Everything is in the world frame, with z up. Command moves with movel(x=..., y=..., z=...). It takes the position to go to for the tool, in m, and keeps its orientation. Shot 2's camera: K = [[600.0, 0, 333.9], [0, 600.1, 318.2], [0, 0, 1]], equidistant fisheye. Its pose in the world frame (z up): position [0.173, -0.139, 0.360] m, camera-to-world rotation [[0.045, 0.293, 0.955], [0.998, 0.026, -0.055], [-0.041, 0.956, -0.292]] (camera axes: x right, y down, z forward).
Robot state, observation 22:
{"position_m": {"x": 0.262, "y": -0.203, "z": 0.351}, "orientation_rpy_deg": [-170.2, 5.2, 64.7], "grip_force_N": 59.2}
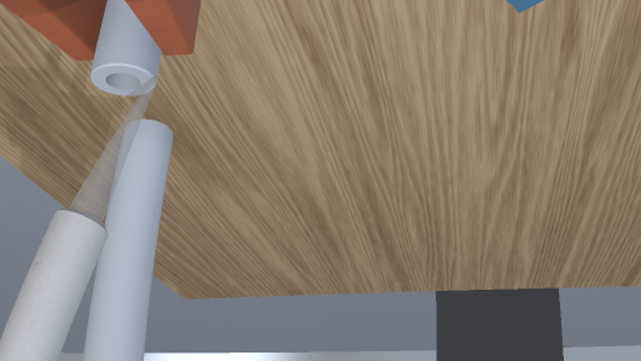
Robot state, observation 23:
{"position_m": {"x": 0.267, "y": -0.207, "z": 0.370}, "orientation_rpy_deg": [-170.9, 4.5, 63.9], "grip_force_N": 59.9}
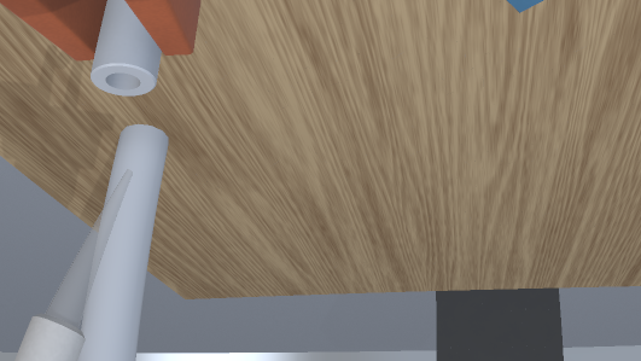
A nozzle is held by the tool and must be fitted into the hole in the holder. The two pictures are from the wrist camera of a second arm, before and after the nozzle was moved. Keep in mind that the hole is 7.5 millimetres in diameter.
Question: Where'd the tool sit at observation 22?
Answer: {"x": 0.262, "y": -0.203, "z": 0.351}
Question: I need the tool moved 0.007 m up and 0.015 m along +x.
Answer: movel(x=0.282, y=-0.207, z=0.377)
